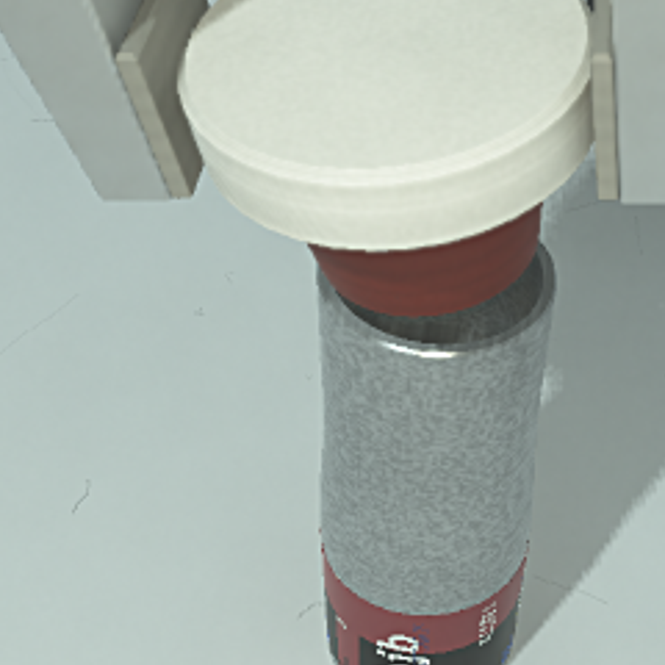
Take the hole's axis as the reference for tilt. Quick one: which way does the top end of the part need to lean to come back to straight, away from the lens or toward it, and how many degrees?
Away from the lens, 3°

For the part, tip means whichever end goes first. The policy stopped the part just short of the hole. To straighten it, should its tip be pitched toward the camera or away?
Its tip should be pitched toward the camera.

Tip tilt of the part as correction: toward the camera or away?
As correction, the tip should be tilted 3° toward the camera.

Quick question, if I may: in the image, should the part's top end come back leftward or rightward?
It should come back 10° rightward.

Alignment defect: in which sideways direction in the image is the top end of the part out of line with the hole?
Left

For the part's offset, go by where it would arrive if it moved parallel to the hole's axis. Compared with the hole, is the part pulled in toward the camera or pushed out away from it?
Pulled in

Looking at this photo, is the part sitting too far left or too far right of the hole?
It's sitting too far left.

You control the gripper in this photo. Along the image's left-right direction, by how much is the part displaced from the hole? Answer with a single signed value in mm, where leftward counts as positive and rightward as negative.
+1.4 mm
